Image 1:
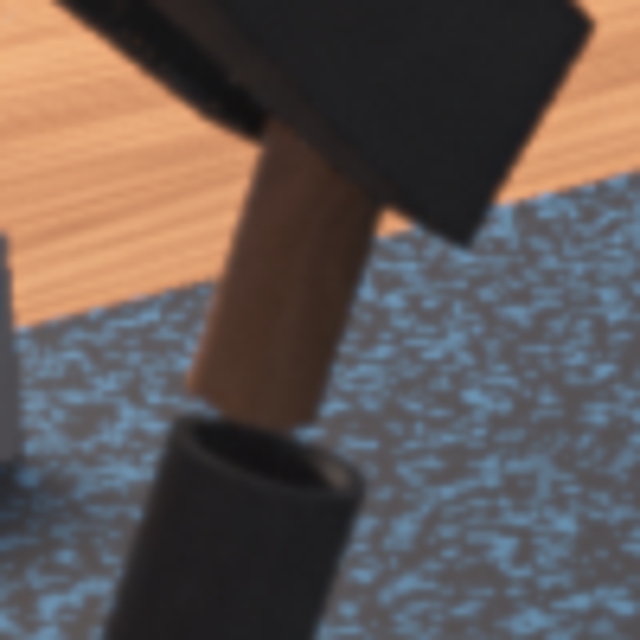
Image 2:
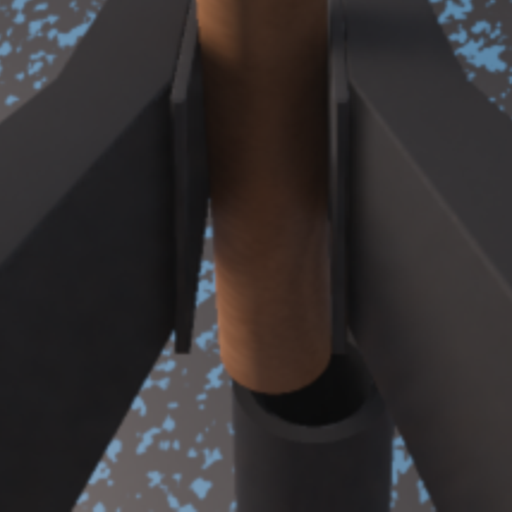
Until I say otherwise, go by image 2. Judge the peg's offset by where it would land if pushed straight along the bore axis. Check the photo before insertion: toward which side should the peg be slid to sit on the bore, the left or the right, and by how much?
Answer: The right, 4 mm
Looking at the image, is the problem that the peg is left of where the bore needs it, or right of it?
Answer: It's left of it.
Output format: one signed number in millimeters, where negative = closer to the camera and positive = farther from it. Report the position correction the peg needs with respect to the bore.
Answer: -1
